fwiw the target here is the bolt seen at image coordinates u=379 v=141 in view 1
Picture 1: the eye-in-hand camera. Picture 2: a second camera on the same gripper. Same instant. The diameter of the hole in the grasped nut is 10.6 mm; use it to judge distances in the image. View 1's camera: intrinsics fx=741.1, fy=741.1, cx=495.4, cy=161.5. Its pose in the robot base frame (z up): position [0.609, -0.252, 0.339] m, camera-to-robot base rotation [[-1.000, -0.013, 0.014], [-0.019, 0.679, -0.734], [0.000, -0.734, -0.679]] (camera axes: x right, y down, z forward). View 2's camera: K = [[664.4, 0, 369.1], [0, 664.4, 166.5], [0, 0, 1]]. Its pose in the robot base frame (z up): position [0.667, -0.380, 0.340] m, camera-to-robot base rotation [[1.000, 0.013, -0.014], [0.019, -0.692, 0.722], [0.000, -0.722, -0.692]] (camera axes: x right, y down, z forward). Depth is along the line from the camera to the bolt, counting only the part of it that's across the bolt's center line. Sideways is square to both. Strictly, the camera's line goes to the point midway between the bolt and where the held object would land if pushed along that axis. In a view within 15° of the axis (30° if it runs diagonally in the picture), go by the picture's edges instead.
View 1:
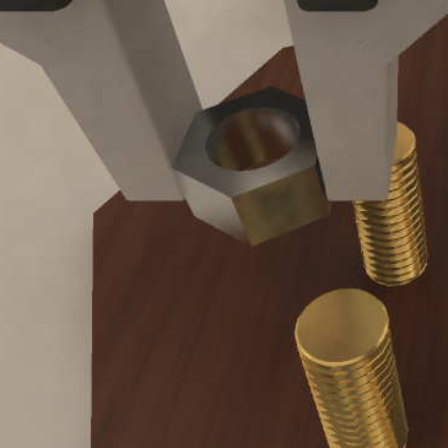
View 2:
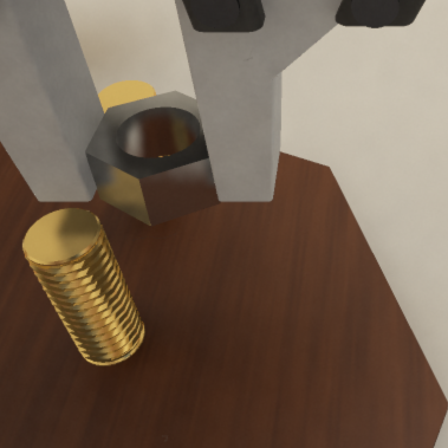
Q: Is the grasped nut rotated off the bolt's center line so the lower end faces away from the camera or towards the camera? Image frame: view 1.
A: away
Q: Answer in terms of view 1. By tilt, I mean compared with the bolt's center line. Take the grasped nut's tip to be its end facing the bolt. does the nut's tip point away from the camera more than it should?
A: yes
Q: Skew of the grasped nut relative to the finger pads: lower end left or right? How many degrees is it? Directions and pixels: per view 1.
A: right, 2°
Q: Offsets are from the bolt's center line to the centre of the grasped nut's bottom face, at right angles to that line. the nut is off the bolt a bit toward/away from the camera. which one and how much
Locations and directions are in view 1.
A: toward, 5.4 mm
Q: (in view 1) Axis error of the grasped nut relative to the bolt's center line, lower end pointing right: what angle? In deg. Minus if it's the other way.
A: 3
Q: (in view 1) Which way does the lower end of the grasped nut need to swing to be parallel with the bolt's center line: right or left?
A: left
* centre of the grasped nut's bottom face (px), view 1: (271, 188)
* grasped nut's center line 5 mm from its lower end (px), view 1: (260, 159)
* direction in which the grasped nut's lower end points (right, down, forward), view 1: [0.04, 0.71, 0.71]
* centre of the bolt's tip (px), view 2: (61, 233)
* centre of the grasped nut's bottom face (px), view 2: (169, 179)
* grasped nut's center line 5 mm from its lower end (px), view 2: (163, 151)
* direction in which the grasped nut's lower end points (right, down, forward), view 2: [-0.04, 0.75, 0.66]
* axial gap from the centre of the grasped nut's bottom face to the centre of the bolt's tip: 0.6 mm
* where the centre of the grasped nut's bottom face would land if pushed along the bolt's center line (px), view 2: (170, 182)
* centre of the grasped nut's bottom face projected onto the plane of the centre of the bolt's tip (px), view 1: (272, 191)
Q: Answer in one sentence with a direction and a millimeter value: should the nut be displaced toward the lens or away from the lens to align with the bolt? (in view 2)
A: It should be displaced 2.4 mm toward the lens.
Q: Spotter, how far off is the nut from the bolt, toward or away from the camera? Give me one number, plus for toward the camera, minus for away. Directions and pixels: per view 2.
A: -2.4 mm
